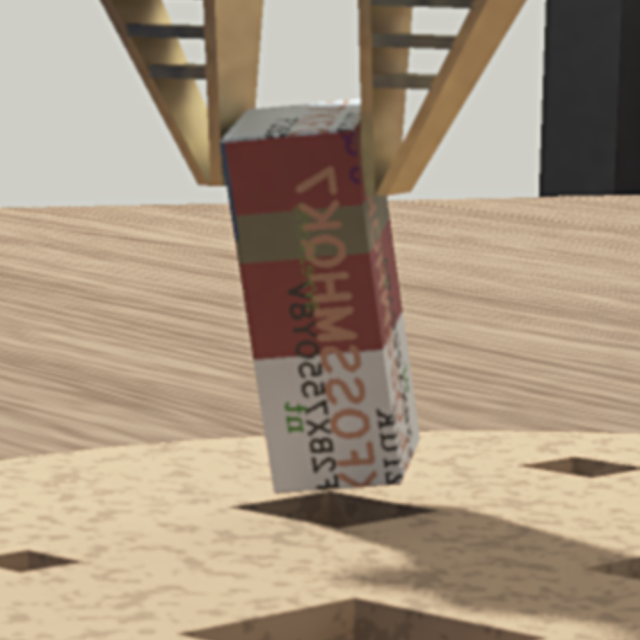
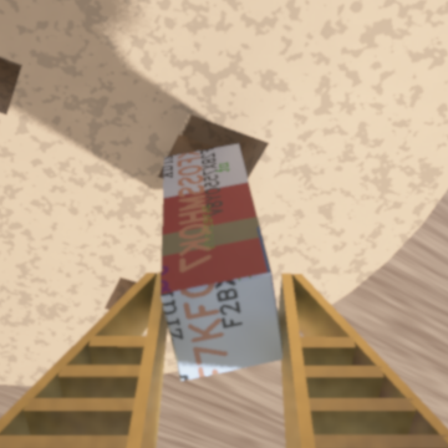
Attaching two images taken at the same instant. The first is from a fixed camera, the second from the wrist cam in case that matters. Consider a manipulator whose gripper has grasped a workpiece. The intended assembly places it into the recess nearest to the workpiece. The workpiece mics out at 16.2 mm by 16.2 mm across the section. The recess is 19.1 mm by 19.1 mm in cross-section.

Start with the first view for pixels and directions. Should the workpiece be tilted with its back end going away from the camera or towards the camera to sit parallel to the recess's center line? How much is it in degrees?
Away, 10°

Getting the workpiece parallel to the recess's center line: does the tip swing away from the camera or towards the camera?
Towards

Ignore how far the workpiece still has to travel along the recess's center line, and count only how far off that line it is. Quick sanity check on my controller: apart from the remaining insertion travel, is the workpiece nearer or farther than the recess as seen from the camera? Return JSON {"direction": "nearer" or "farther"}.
{"direction": "farther"}

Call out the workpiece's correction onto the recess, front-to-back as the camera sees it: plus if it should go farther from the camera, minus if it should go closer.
-2.0 mm

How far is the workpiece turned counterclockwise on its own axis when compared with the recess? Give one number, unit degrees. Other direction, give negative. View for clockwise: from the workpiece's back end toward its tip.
32

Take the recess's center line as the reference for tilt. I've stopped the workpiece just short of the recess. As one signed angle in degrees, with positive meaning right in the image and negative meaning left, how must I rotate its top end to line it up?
9°

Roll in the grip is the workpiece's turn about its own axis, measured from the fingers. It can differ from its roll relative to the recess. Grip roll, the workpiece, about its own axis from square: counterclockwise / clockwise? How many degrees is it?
Counterclockwise, 10°
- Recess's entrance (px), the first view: (334, 508)
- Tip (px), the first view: (348, 467)
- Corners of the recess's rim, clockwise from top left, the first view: (226, 507), (330, 490), (441, 510), (338, 528)
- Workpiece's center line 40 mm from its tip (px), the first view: (304, 161)
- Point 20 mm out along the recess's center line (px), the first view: (338, 351)
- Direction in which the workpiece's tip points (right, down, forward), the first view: [0.11, 0.94, 0.32]
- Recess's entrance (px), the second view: (212, 160)
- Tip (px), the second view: (207, 182)
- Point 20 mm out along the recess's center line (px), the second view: (209, 223)
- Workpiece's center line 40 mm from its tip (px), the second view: (222, 304)
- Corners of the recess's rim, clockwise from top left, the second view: (188, 113), (269, 142), (233, 202), (157, 176)
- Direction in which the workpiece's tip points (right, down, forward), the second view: [-0.12, -0.32, 0.94]
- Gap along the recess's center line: 5.0 mm
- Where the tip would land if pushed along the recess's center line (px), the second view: (208, 168)
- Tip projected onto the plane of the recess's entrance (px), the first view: (347, 506)
